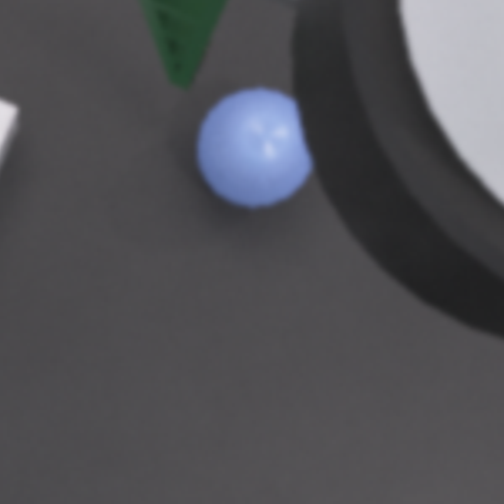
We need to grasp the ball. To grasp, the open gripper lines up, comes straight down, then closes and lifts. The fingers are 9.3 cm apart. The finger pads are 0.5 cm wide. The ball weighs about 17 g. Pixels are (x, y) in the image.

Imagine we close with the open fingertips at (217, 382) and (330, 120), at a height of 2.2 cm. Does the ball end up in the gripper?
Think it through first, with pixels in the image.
Way in: clear.
The fingers overlap it by 0.7 cm from their tips.
They only catch its edge, so the first finger pushes it aside.
Answer: No
